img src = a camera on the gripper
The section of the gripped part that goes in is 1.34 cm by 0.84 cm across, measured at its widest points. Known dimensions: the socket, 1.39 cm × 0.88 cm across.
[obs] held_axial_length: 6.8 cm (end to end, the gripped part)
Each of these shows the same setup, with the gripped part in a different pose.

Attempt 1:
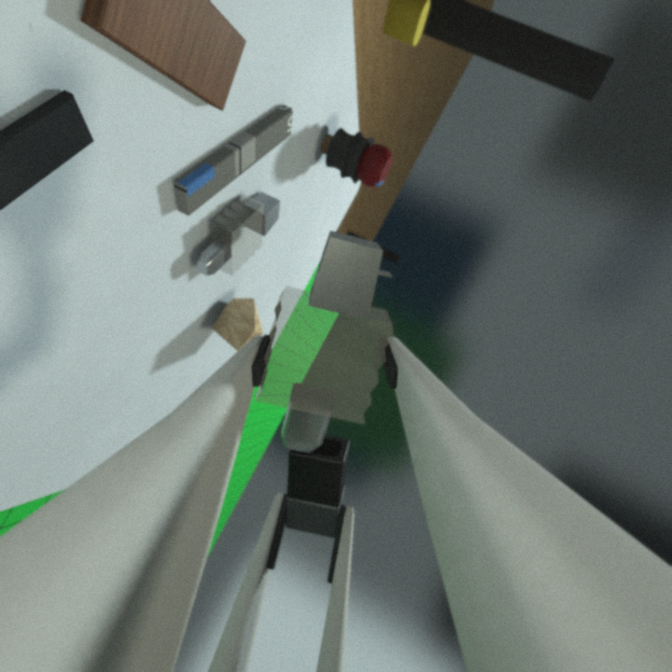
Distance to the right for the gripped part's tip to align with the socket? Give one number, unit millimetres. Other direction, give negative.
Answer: +6.8
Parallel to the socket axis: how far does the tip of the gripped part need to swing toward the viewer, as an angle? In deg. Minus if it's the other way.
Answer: -1
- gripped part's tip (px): (299, 445)

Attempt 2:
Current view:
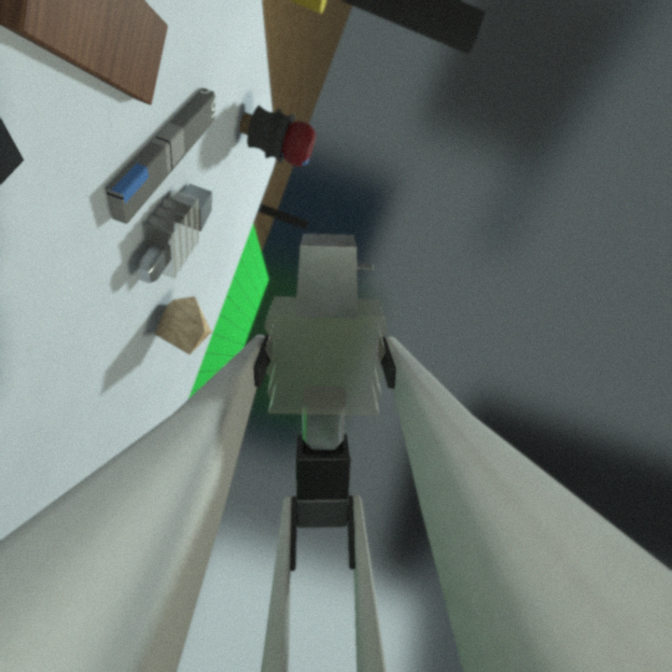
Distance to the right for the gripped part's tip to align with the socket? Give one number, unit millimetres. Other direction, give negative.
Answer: 0.0
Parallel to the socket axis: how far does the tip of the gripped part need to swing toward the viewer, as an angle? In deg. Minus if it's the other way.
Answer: 0
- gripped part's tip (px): (323, 443)

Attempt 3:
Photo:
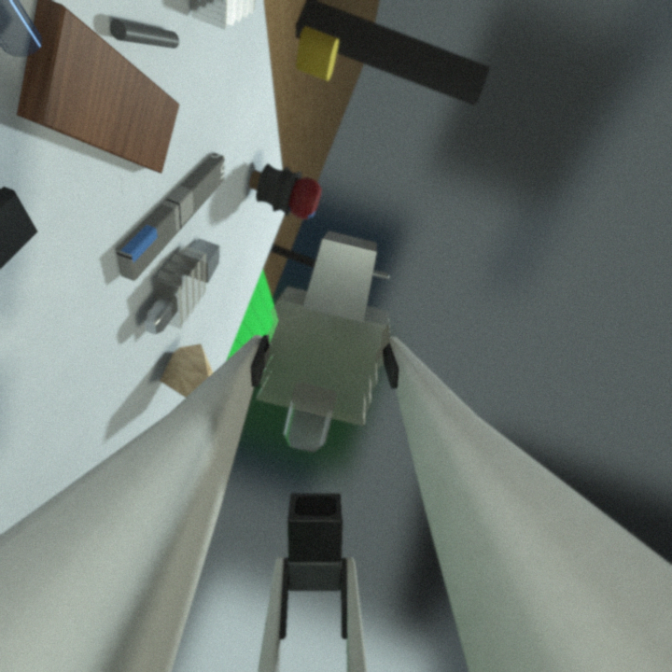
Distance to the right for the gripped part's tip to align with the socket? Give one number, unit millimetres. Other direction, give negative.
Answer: +4.2
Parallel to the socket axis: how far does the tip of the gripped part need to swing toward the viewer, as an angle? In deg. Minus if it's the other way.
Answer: +4
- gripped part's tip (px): (303, 443)

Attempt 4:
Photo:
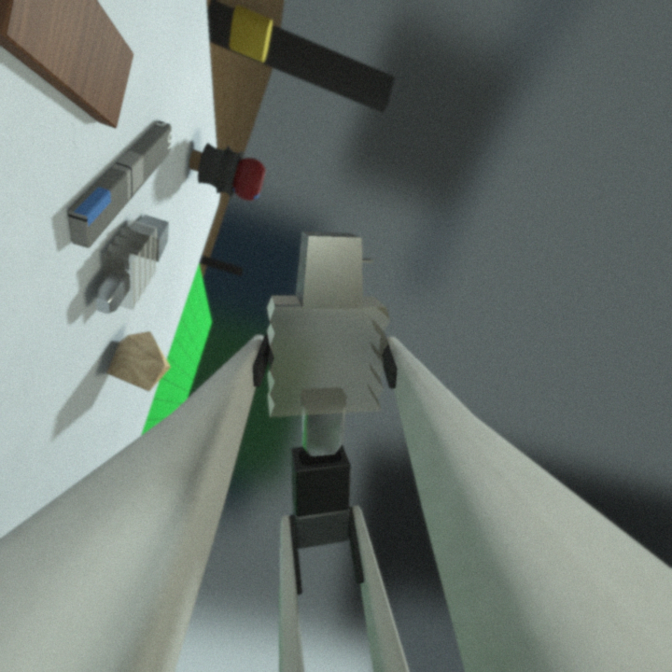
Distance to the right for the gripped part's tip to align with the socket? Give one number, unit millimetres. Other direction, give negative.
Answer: -0.3
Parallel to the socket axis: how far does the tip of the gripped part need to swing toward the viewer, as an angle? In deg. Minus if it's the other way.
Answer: -1
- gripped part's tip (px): (321, 450)

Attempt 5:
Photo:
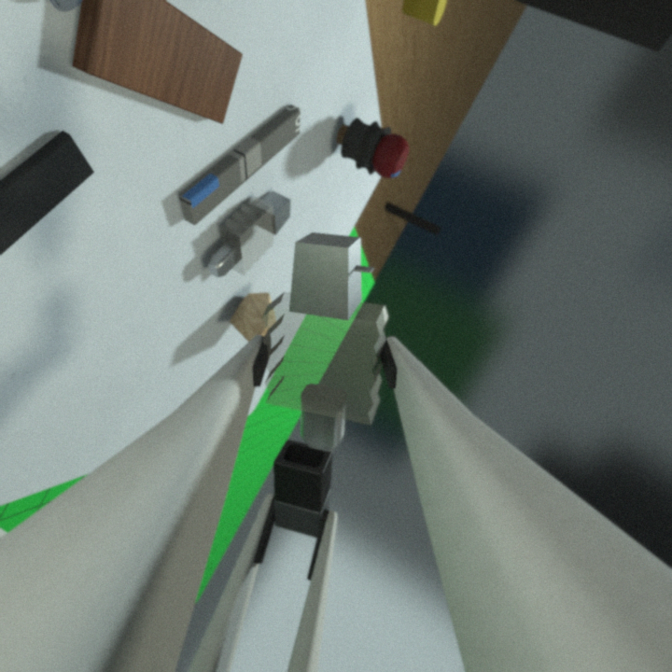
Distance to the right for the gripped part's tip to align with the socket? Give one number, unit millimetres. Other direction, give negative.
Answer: -6.2
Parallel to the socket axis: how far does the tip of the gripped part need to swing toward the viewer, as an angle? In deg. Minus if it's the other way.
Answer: -1
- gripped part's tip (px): (322, 444)

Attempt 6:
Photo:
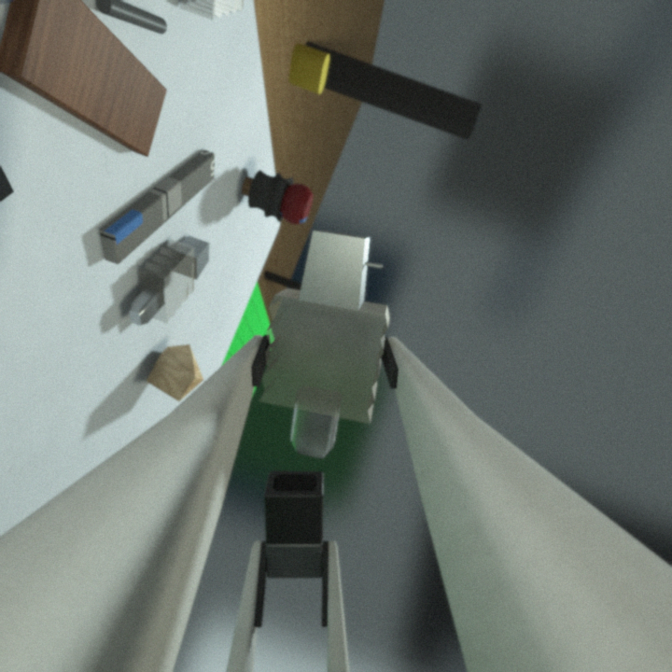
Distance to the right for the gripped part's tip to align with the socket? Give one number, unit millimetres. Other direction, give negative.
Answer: -5.2
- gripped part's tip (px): (311, 451)

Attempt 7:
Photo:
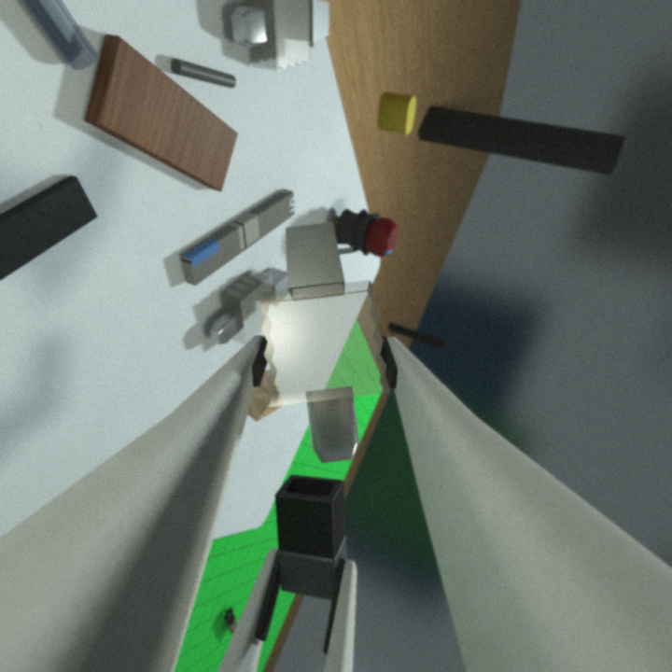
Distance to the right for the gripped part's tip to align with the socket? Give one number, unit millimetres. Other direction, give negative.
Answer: -8.4
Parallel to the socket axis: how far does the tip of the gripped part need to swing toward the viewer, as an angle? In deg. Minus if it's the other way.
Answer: -18
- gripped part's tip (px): (337, 460)

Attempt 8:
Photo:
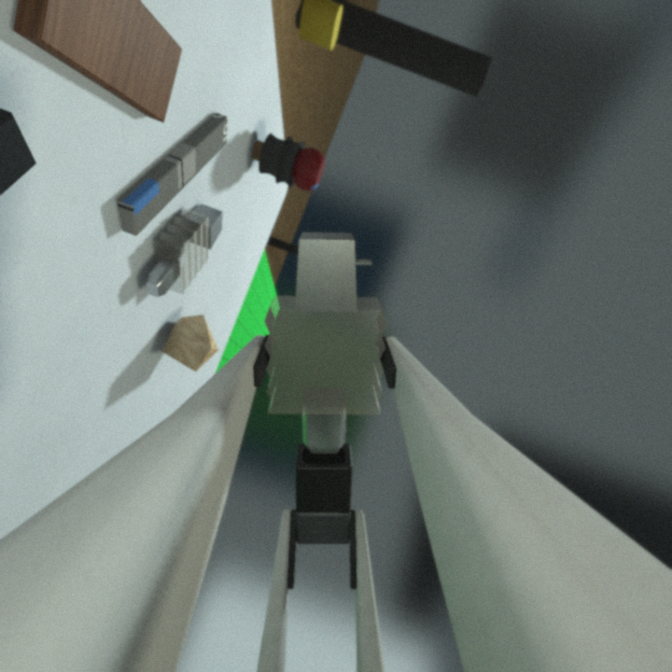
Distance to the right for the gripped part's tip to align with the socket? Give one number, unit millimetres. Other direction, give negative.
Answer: 0.0
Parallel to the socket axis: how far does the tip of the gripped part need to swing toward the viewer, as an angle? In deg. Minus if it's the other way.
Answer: 0
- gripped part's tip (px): (324, 448)
